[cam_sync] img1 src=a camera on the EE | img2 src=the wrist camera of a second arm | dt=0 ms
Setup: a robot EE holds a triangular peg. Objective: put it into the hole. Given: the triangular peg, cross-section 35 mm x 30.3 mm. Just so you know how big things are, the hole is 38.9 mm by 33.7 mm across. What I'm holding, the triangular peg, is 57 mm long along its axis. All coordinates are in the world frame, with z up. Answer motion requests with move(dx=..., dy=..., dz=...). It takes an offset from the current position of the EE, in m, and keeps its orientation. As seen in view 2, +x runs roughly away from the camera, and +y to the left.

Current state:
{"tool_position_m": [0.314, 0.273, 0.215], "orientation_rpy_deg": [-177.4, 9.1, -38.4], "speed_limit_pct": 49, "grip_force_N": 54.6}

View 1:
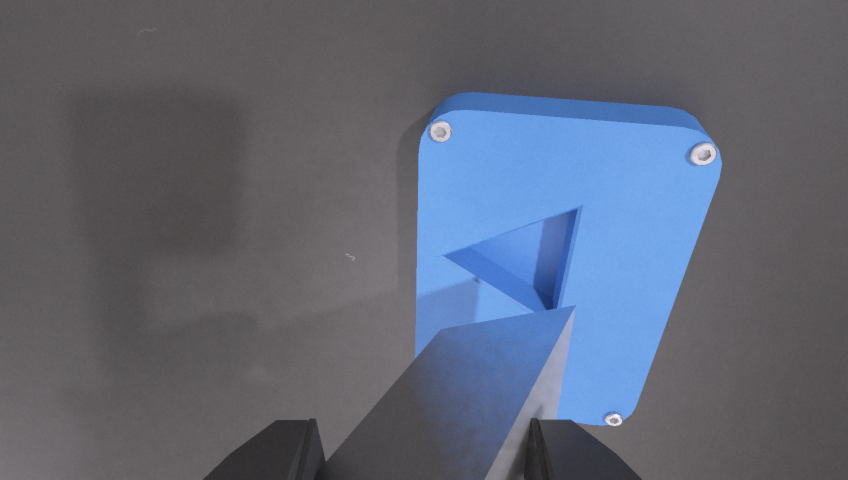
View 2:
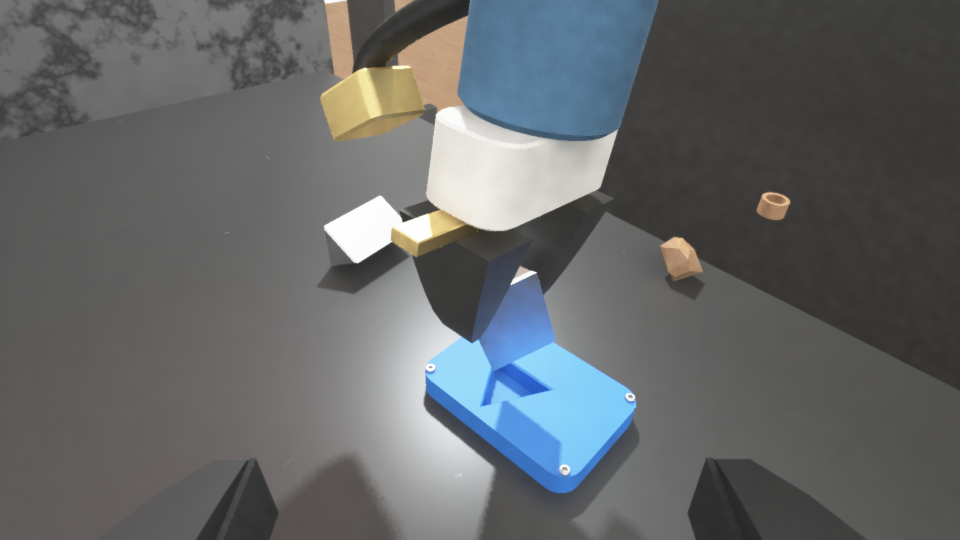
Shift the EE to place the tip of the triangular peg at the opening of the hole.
move(dx=0.001, dy=0.002, dz=-0.031)

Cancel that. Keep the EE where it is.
move(dx=0.000, dy=0.000, dz=0.000)
